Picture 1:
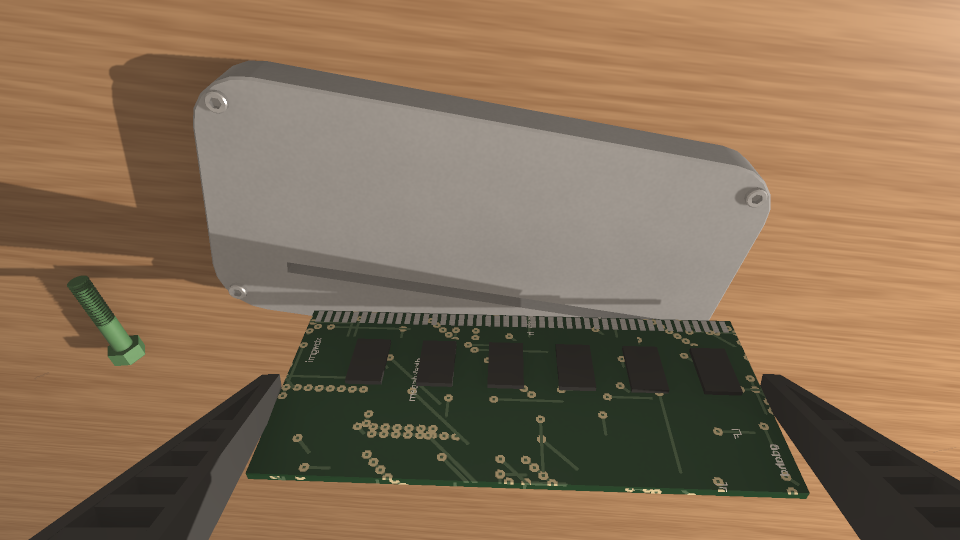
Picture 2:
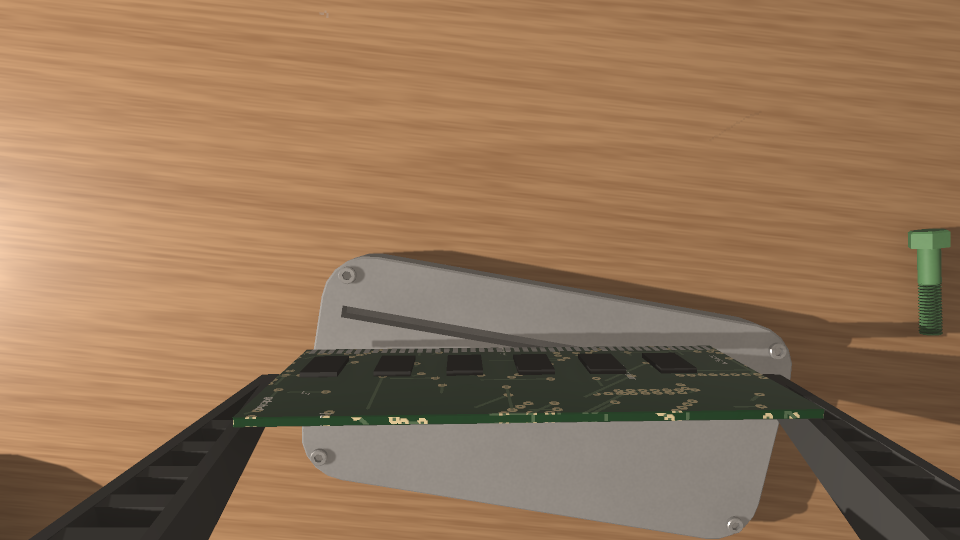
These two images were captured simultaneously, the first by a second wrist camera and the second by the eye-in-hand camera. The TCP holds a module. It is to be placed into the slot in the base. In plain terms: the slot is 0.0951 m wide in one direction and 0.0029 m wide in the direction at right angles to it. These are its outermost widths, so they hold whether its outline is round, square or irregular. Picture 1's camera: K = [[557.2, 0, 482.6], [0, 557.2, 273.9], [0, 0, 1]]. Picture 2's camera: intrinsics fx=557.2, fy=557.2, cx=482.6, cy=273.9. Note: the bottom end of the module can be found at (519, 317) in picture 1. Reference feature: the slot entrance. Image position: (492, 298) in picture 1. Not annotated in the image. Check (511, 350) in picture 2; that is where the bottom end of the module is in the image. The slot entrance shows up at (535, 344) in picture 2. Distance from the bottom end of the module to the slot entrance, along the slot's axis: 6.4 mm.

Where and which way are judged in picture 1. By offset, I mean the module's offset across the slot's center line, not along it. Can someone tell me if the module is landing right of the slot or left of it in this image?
It's landing right of it.
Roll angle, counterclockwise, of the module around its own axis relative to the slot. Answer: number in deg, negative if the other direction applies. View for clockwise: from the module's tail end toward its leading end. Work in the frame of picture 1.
10
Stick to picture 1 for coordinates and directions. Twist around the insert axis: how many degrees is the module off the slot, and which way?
10°, counterclockwise
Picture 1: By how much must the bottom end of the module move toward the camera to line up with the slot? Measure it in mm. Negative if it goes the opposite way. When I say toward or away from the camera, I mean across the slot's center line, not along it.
0.5
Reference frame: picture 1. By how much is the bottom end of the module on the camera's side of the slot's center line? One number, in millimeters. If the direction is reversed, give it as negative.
-0.5
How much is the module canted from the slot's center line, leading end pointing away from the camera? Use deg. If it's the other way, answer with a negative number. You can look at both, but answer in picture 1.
0
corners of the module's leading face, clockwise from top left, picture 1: (324, 309), (719, 320), (717, 325), (326, 315)
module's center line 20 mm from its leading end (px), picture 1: (521, 385)
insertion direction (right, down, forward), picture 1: [0.02, -0.61, 0.79]
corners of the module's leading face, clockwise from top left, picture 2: (317, 349), (699, 345), (699, 352), (317, 356)
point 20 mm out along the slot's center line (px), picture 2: (545, 368)
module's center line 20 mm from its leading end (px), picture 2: (520, 376)
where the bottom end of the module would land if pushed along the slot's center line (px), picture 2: (509, 344)
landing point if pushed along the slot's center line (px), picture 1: (518, 299)
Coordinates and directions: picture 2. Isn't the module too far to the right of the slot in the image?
No
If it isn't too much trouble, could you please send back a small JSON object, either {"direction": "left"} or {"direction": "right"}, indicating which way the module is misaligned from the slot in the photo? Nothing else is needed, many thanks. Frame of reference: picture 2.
{"direction": "left"}
